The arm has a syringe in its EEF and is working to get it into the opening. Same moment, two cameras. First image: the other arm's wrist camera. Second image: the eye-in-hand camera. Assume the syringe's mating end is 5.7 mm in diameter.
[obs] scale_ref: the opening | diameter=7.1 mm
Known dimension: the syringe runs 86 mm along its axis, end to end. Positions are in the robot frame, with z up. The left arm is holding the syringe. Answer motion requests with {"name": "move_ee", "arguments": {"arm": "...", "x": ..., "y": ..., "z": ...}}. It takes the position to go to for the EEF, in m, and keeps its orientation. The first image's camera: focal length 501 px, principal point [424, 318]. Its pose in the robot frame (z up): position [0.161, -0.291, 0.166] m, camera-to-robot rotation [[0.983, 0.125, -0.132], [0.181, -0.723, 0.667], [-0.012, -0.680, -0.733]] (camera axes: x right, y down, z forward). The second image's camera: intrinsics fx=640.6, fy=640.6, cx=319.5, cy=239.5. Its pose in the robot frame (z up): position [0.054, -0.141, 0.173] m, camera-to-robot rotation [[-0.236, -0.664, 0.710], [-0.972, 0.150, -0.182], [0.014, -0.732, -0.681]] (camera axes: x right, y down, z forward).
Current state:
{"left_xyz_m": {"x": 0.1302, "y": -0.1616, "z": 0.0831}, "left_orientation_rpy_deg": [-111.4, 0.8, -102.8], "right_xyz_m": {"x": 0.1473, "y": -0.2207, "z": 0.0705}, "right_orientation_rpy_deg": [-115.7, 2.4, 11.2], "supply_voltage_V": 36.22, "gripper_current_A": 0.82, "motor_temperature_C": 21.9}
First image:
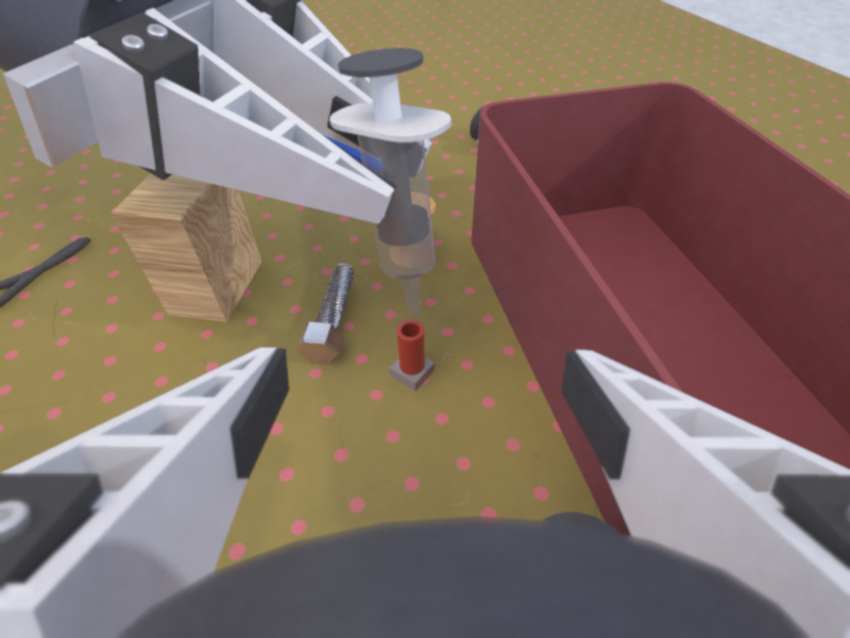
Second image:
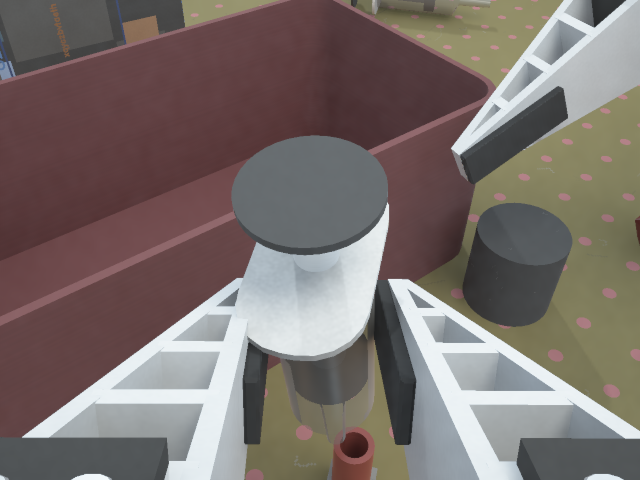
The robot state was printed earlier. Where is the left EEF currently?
{"x": 0.1302, "y": -0.1616, "z": 0.0831}
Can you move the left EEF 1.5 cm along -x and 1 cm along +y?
{"name": "move_ee", "arguments": {"arm": "left", "x": 0.1152, "y": -0.1516, "z": 0.0831}}
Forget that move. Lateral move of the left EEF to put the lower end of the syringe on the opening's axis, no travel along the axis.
{"name": "move_ee", "arguments": {"arm": "left", "x": 0.1293, "y": -0.1662, "z": 0.0831}}
